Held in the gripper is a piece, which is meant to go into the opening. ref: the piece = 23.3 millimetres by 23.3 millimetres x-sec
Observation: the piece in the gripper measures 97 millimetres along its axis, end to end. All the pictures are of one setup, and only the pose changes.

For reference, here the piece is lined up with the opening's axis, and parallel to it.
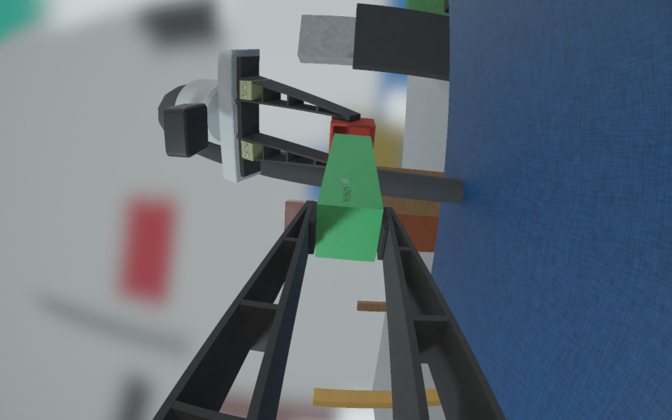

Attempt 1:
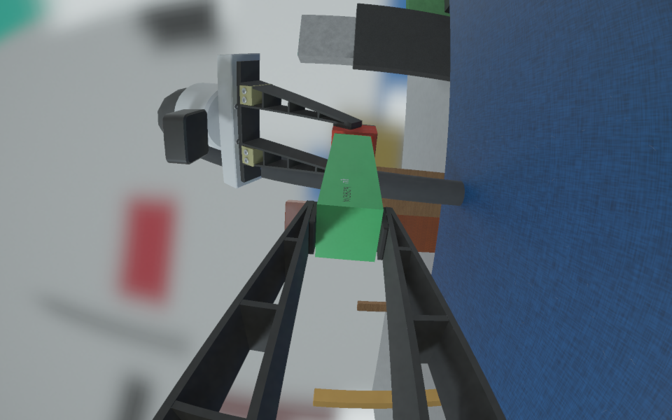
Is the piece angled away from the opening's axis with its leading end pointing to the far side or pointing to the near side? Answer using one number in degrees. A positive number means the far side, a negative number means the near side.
0

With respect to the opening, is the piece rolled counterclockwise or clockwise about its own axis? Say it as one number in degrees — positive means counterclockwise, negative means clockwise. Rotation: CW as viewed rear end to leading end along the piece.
0

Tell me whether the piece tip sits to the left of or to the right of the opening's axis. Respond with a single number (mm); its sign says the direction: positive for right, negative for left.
-1

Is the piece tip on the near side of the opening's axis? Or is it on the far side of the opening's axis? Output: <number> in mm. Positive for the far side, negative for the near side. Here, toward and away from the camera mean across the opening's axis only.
-4
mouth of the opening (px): (352, 153)
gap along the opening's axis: 11 mm

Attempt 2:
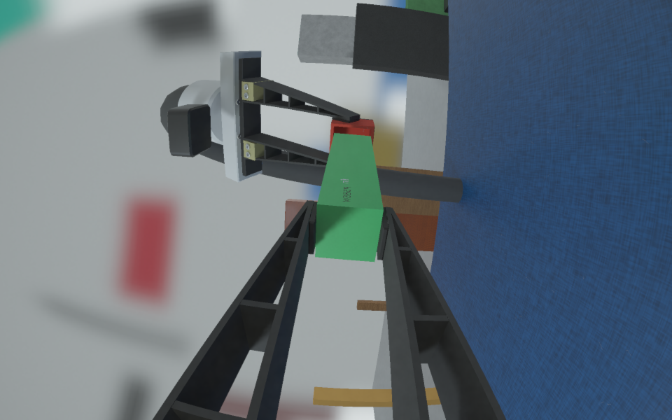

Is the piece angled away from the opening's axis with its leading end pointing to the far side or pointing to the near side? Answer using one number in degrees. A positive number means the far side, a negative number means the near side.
0

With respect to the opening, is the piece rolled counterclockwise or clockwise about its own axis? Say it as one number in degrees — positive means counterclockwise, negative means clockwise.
0

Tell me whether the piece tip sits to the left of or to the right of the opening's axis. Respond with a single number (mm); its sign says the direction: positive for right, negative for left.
0

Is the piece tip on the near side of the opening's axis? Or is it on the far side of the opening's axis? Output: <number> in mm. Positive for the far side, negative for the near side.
-2
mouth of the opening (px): (351, 145)
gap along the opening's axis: 21 mm

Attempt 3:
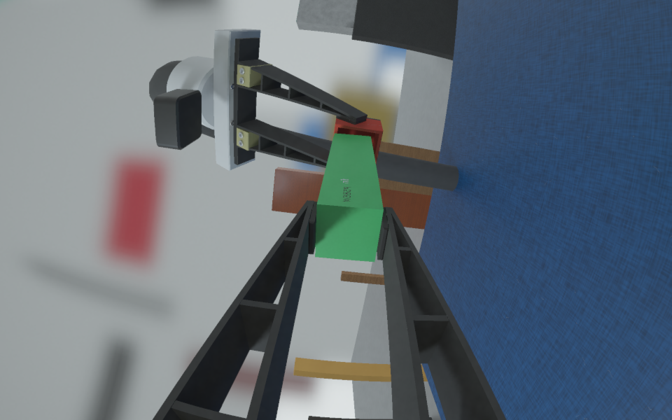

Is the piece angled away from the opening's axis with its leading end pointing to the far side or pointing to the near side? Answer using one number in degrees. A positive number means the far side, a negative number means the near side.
6

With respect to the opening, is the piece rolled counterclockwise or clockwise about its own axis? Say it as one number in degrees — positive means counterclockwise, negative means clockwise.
4

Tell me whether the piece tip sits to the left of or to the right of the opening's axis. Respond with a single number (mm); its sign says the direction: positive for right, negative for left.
-3

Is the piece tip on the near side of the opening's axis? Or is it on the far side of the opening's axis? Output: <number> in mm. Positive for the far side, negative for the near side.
1
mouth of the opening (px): (355, 149)
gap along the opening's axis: 1 mm

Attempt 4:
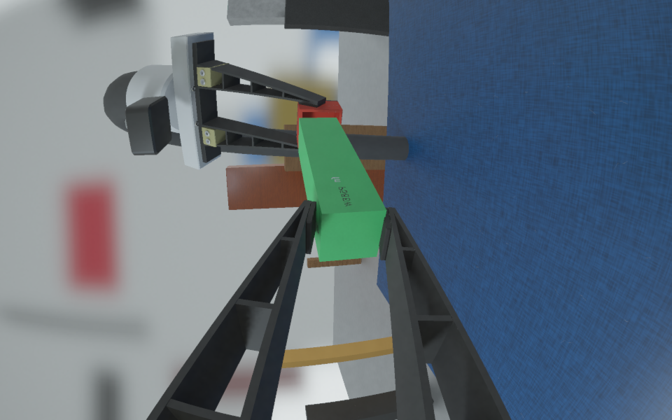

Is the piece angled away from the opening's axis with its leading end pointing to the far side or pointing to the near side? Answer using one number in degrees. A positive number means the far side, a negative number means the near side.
0

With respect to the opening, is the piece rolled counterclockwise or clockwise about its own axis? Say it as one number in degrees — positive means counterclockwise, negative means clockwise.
1

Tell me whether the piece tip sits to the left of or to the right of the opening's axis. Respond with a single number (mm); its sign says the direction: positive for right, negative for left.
-3

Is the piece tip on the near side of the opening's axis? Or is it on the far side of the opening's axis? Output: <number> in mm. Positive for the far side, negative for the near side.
-9
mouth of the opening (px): (319, 129)
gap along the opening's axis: 28 mm

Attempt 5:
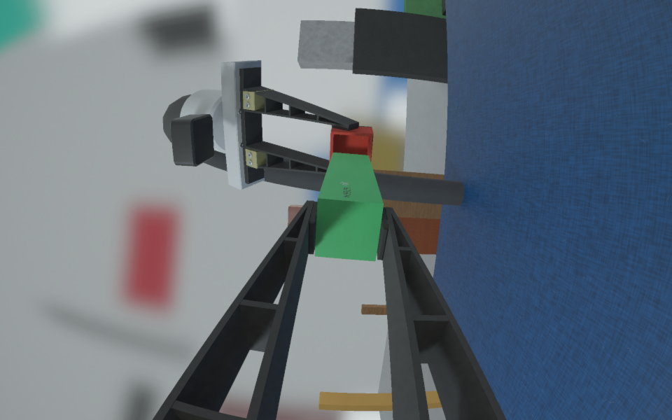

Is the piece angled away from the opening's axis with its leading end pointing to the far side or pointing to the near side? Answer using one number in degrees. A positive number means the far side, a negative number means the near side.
8

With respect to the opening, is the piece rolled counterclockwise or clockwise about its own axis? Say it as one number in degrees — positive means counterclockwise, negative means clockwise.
-1

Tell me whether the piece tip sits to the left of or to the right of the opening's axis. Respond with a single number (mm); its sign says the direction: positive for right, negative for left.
-1

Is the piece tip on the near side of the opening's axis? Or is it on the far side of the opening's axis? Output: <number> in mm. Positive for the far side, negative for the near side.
5
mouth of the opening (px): (350, 152)
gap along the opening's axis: 25 mm

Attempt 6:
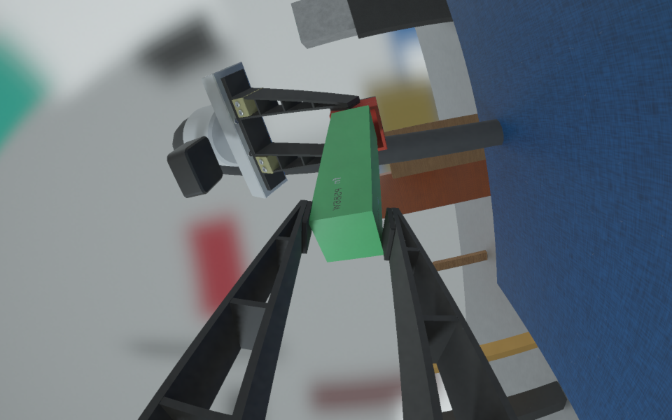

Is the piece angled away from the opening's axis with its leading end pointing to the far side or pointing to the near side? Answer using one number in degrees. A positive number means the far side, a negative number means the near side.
-6

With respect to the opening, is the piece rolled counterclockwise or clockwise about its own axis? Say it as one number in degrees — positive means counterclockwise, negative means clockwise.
0

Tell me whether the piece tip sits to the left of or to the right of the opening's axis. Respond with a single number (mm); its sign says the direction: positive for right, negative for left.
-3

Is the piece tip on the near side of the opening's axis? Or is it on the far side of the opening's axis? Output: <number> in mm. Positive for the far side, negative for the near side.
-5
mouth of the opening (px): (359, 132)
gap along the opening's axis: 2 mm

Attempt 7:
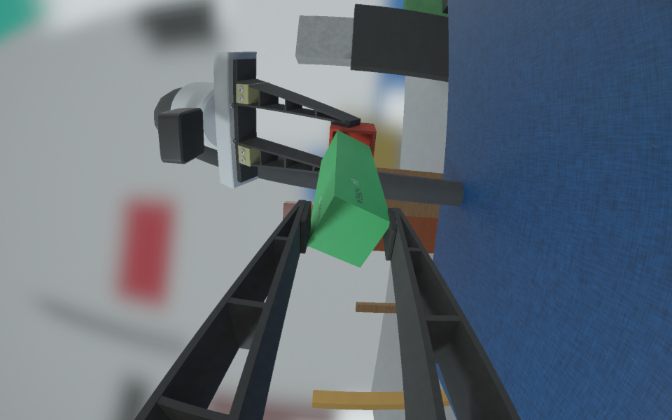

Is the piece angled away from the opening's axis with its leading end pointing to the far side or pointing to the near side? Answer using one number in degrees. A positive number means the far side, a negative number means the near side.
1

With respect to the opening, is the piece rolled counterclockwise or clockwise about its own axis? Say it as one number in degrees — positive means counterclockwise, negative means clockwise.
-23

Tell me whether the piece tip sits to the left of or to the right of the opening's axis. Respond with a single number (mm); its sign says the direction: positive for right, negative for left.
-4

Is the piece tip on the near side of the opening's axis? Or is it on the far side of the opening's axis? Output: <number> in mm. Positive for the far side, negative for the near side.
-1
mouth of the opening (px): (351, 151)
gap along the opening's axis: 7 mm
